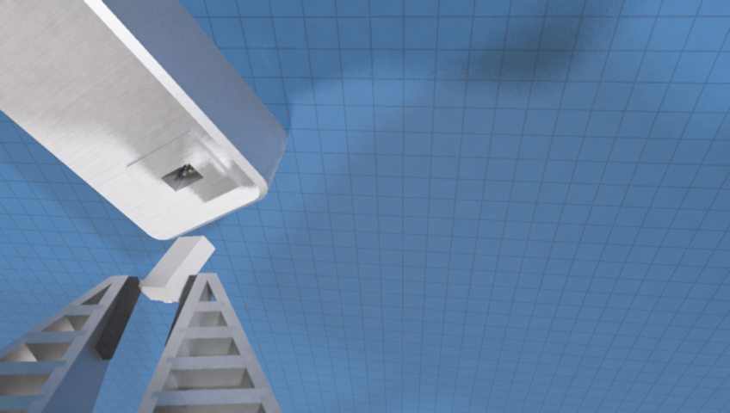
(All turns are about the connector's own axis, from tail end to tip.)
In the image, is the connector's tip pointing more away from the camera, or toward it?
Away
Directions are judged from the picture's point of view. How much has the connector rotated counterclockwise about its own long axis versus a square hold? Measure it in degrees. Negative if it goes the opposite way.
29
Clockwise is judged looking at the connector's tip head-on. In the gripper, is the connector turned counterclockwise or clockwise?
Clockwise
